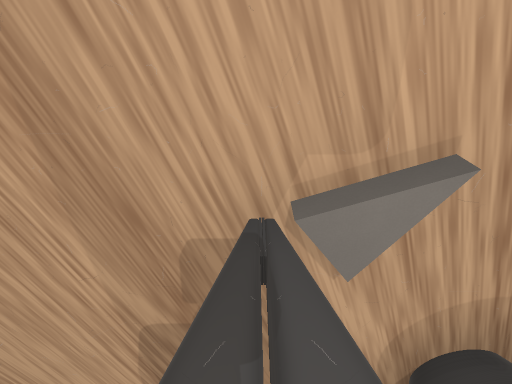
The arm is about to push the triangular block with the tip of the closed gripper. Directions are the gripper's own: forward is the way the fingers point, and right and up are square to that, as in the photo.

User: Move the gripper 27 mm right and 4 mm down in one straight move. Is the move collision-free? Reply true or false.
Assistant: false
